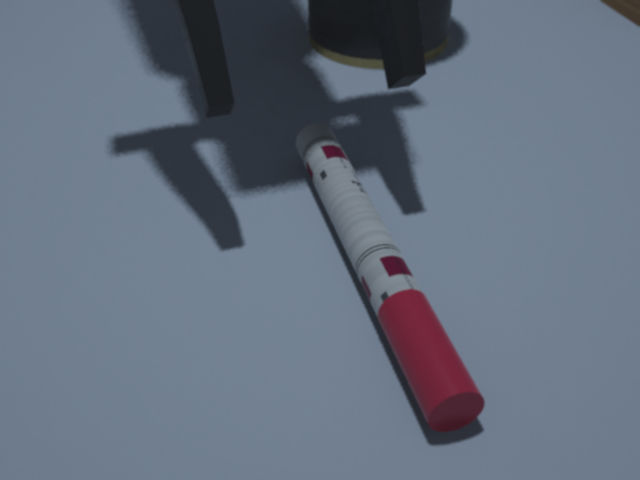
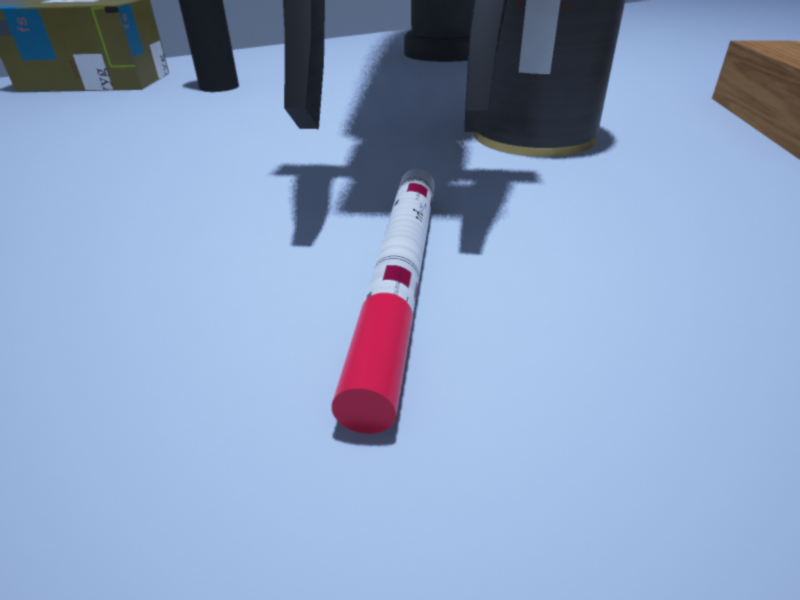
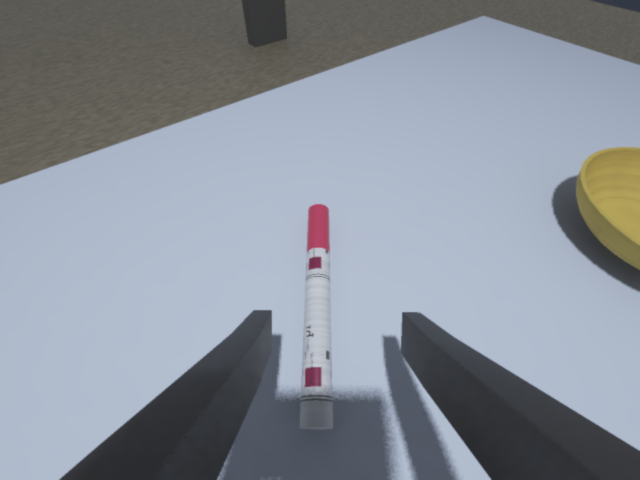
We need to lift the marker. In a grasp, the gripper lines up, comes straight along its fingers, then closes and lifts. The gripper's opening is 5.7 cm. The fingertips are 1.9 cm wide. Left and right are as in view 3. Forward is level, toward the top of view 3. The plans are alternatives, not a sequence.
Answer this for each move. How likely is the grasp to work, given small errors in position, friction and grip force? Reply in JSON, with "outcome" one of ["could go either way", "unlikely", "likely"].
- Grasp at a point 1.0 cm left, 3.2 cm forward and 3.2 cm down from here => {"outcome": "likely"}
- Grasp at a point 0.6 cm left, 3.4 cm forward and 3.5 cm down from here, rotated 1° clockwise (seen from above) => {"outcome": "likely"}
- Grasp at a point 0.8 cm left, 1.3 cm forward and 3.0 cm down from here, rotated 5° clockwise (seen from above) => {"outcome": "could go either way"}
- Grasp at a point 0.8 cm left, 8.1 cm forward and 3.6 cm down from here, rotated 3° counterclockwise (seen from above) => {"outcome": "likely"}
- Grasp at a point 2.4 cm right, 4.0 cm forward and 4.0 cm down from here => {"outcome": "unlikely"}
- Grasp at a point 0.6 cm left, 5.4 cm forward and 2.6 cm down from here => {"outcome": "unlikely"}
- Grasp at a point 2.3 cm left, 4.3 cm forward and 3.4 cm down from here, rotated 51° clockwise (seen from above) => {"outcome": "unlikely"}
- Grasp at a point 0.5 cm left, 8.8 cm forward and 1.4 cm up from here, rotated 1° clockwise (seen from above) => {"outcome": "unlikely"}
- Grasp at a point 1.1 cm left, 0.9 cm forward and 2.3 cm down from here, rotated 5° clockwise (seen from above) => {"outcome": "unlikely"}
